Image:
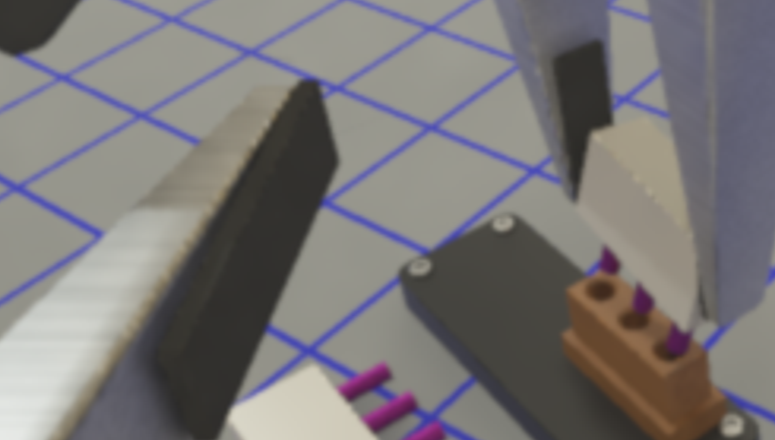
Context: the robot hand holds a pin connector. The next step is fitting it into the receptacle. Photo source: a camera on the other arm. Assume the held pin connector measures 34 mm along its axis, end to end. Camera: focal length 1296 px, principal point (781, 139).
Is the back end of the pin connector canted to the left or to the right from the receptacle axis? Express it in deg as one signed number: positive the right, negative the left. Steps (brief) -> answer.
Leading end at (642, 305)
30 mm back along its center line: (671, 195)
If it were straight, that would be at (628, 190)
The difference has a component of 42.3 px to the right
At about 5.31 px/mm, that's 42.3 / 5.31 = 8.0 mm
Its back end leans asin(8.0 / 30) = 15° that way, so its leading end points to the left
Answer: 15
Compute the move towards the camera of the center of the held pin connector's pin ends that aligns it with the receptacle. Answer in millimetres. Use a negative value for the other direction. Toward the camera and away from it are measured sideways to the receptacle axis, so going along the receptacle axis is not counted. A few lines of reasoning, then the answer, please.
Leading end at (642, 305), receptacle at (634, 318)
Gap along the axis ≈ 7.7 mm
Pushed straight in, it lands at (646, 332)
Its miss has a component of 15.4 px nearer to the camera
Scale that way ≈ 3.39 px/mm
Offset = 15.4 / 3.39 = 4.5 mm
Answer: -4.5
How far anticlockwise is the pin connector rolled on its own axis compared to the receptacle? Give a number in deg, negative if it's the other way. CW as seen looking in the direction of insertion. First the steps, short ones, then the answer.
Across its leading end, its midline runs from (603, 260) to (684, 352)
Matched to the receptacle, that would run from (602, 260) to (685, 351)
So it's rolled about 1° clockwise
Answer: -1
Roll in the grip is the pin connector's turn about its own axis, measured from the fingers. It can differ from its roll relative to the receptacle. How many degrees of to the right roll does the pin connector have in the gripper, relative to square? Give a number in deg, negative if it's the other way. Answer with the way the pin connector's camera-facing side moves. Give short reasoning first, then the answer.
Across its leading end, its midline runs from (603, 260) to (684, 352)
Square in the fingers, that would run from (604, 260) to (683, 352)
So it's rolled about 1° to the right
Answer: 1
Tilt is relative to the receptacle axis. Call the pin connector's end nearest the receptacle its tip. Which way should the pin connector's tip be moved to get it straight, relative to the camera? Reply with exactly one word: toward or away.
toward
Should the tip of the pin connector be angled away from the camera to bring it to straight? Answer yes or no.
no
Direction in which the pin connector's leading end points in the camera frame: [-0.24, 0.77, 0.59]
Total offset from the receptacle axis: 5.0 mm
